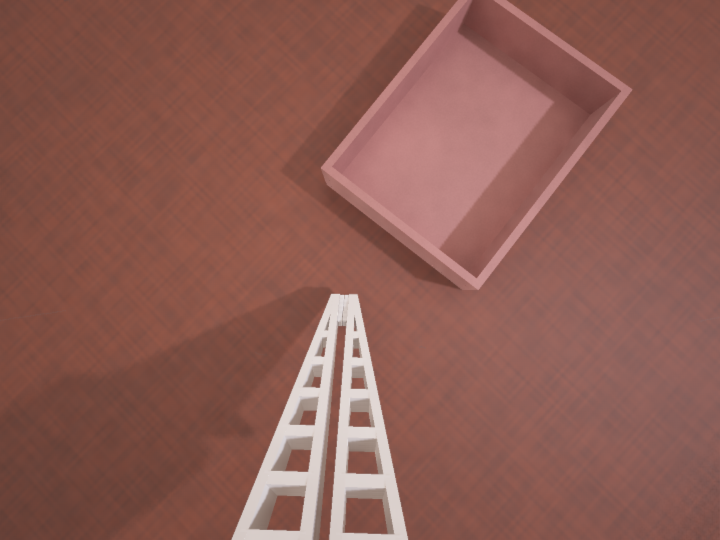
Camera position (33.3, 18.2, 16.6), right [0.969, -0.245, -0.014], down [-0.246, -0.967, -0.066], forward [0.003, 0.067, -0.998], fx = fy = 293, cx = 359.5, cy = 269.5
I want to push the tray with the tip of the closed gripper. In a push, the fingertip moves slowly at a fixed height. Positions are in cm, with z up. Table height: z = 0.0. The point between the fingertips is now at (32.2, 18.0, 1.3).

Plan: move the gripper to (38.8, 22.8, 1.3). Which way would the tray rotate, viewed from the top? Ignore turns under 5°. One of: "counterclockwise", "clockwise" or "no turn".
no turn

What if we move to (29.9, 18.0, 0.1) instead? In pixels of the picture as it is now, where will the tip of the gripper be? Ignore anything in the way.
(306, 306)

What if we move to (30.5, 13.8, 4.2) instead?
(323, 407)
